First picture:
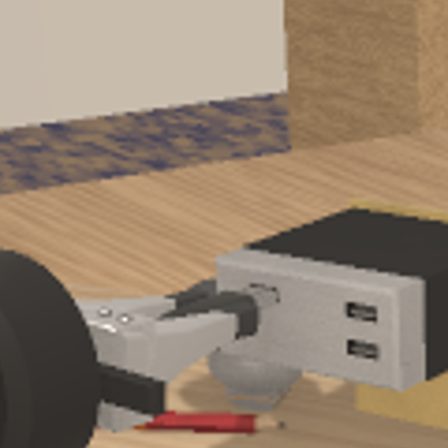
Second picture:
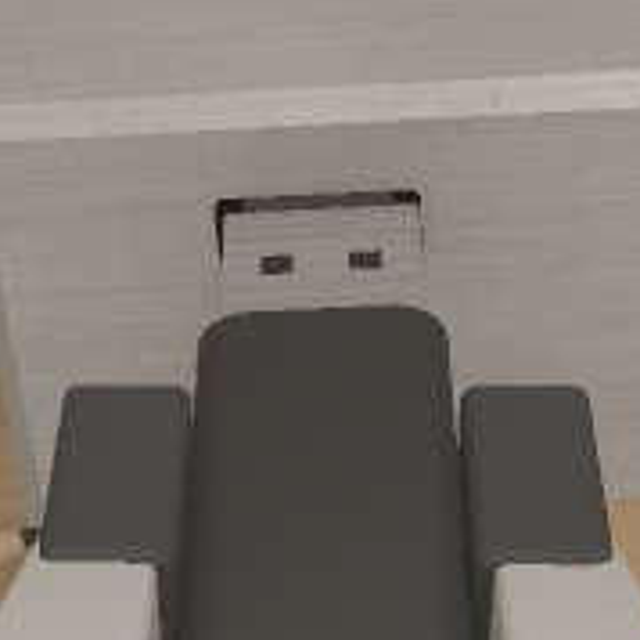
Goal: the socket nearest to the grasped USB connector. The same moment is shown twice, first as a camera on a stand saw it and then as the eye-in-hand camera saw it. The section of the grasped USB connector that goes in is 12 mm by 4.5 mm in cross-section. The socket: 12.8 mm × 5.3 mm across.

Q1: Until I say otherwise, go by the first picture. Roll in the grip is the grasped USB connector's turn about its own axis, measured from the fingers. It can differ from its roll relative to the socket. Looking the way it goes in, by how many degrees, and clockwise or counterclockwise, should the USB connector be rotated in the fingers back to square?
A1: It should be rotated 3.4° clockwise back to square.
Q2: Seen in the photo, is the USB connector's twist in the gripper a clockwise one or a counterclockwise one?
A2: It's a counterclockwise twist.
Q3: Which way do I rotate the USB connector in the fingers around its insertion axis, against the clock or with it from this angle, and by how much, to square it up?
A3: With the clock, 3.4°
